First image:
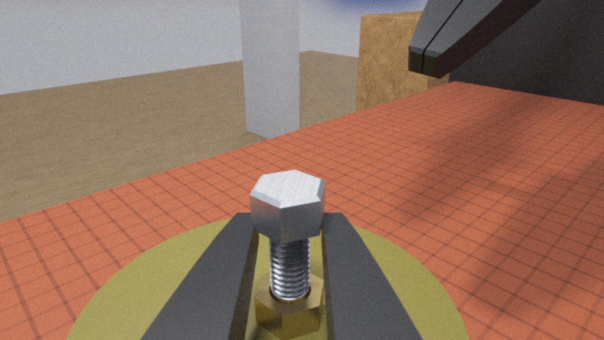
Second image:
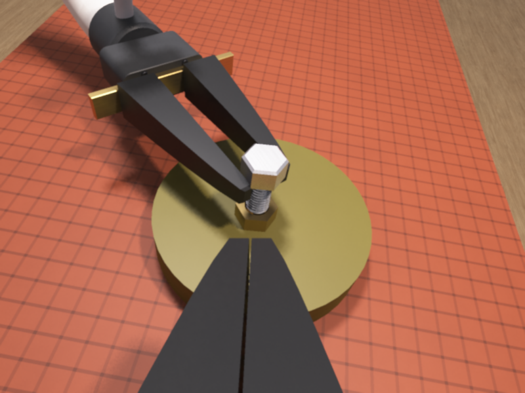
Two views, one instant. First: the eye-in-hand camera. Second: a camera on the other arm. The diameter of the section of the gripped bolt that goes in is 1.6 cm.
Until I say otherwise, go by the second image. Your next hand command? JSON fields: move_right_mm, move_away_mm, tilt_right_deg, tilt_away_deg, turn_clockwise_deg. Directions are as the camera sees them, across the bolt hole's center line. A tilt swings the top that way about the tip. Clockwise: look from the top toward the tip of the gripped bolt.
{"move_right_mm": -0.2, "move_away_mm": 0.2, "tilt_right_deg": 0, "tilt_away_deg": 0, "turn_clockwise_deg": 0}
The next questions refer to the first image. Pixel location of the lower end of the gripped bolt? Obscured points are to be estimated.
[290, 288]
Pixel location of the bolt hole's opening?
[290, 288]
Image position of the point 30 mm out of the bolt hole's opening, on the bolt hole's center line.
[288, 226]
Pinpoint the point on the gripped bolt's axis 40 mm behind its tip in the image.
[288, 202]
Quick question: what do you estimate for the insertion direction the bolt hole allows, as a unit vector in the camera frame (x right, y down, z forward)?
[0.00, 0.91, 0.42]
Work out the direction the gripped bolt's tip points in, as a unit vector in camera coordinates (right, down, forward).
[0.00, 0.91, 0.42]
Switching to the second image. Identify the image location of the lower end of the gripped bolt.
[257, 205]
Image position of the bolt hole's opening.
[256, 205]
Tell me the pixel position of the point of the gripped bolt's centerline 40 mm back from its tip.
[264, 165]
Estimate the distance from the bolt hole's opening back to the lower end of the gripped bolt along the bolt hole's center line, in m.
0.0002 m
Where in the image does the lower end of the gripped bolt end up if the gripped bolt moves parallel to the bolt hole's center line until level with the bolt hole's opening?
[257, 205]
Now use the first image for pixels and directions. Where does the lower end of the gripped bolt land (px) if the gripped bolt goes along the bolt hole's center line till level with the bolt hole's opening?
[290, 288]
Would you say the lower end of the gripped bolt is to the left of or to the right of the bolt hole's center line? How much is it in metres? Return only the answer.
0.0000 m
